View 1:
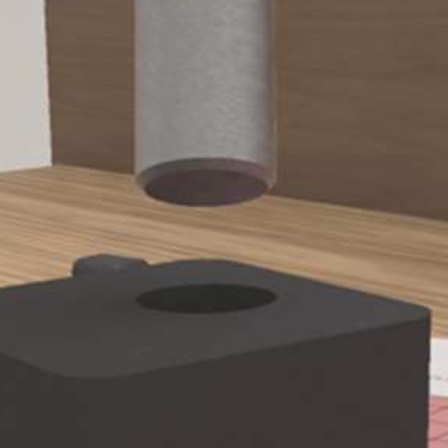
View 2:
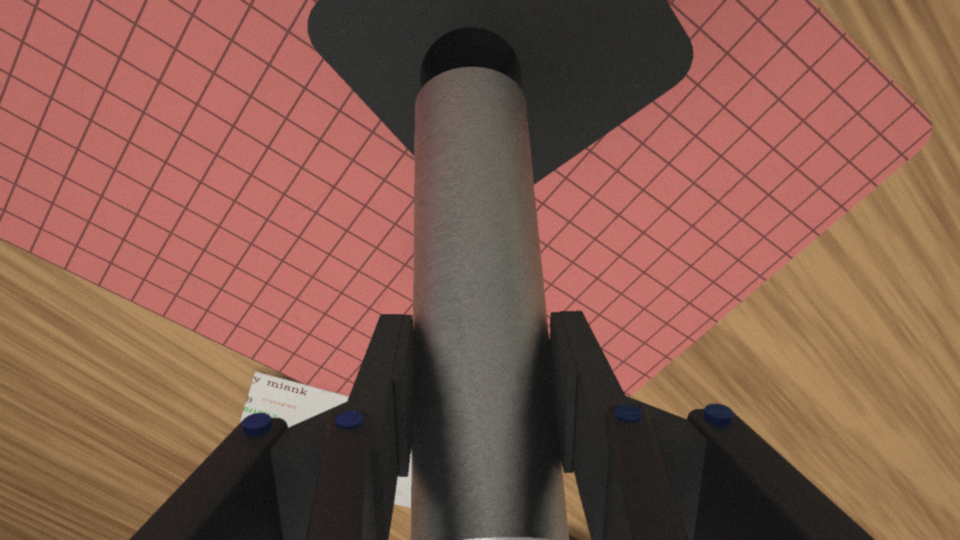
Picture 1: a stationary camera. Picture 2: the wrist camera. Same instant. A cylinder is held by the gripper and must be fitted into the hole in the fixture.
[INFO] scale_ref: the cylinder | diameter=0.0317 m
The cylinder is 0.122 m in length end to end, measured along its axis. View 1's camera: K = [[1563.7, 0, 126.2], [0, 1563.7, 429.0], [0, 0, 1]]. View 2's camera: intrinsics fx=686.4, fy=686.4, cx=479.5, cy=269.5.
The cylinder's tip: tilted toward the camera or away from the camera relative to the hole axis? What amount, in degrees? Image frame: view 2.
Toward, 26 degrees
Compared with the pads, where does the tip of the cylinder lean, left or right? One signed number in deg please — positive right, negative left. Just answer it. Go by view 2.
-1
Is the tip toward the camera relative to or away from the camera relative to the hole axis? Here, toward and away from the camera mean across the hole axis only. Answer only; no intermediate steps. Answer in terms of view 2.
Toward
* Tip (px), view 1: (205, 189)
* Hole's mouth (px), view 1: (205, 298)
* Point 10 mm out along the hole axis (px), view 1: (205, 254)
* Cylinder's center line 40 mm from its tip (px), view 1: (204, 19)
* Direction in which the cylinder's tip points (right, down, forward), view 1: [0.00, 0.99, -0.15]
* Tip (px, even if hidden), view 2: (470, 103)
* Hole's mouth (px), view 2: (470, 79)
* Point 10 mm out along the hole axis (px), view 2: (471, 89)
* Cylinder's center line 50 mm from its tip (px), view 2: (476, 251)
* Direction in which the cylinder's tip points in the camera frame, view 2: [-0.04, -0.86, 0.50]
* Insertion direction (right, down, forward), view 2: [-0.03, -0.56, 0.83]
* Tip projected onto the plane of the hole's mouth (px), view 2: (469, 75)
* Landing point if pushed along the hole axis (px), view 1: (207, 299)
